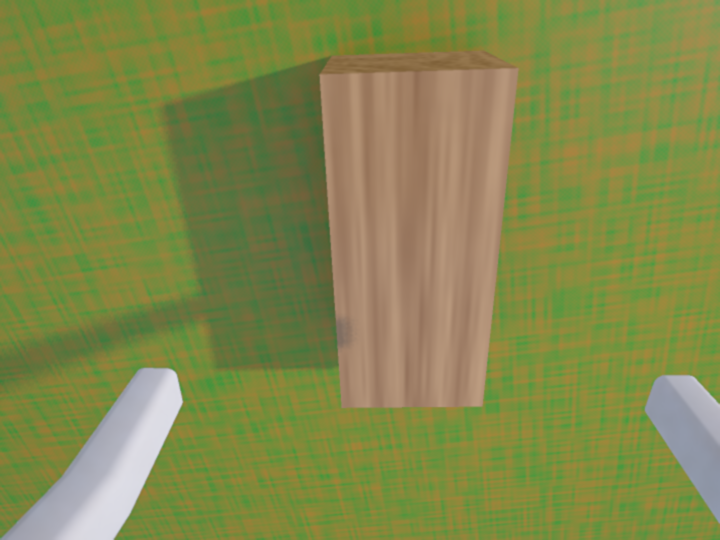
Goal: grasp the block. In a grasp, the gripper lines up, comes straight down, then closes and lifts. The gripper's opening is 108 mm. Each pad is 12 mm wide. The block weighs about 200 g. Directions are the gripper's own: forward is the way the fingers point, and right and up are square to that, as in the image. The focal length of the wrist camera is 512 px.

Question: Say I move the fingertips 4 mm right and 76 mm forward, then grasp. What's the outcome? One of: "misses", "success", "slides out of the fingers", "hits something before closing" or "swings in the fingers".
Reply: success
